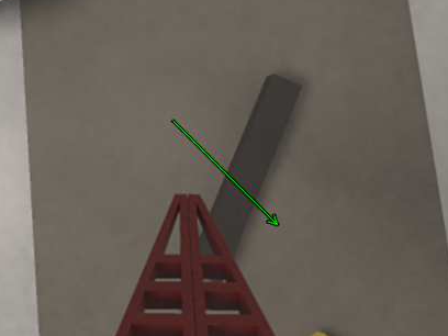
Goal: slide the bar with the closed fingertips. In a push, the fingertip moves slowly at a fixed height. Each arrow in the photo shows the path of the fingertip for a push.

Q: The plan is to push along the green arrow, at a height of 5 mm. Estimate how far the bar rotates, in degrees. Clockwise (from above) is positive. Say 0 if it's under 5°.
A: -38
